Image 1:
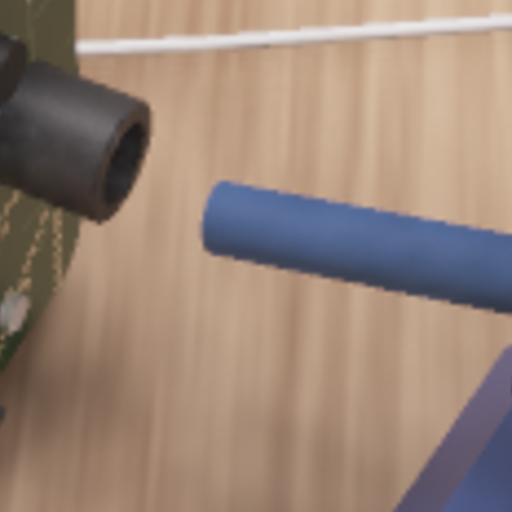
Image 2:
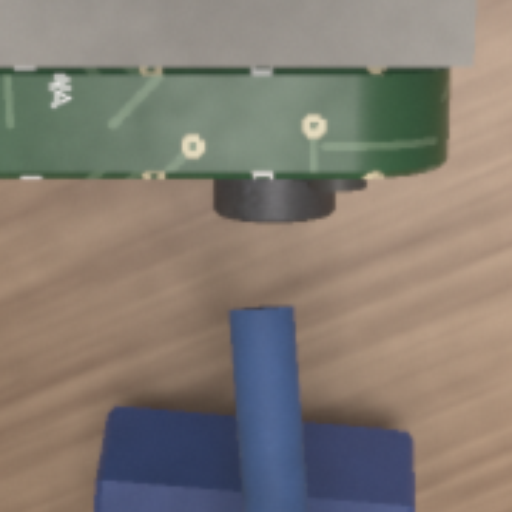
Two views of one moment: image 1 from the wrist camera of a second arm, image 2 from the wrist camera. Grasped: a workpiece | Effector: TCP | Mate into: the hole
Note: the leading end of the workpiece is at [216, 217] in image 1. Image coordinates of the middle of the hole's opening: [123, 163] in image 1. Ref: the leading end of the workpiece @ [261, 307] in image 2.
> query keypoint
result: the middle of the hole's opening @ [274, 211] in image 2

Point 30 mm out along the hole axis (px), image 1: [364, 260]
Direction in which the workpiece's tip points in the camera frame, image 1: [-0.84, -0.13, 0.52]
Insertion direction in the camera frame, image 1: [-0.84, -0.33, 0.43]
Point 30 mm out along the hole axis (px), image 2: [274, 433]
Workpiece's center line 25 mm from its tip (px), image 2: [274, 496]
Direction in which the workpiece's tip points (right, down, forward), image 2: [-0.07, -0.99, -0.09]
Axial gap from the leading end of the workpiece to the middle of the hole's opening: 13 mm
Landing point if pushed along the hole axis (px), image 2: [260, 211]
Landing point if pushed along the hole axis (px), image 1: [117, 177]

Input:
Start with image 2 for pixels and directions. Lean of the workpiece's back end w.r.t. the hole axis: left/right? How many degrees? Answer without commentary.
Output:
Right, 3.9°

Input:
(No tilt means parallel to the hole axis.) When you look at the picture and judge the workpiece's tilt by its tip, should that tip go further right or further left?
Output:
The tip should go further right.

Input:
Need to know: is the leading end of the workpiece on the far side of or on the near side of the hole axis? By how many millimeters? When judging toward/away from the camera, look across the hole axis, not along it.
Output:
Far side, 1 mm

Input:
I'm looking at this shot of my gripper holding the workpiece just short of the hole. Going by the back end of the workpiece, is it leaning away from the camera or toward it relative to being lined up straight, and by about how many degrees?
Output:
Toward the camera, 12.0°

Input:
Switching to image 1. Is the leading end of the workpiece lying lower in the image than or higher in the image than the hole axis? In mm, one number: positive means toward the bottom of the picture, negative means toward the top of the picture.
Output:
2

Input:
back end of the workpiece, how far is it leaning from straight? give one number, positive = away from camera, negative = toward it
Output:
-7.1°

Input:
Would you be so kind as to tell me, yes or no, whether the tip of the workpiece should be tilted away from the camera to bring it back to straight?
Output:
No

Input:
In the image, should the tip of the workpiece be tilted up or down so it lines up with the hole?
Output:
up
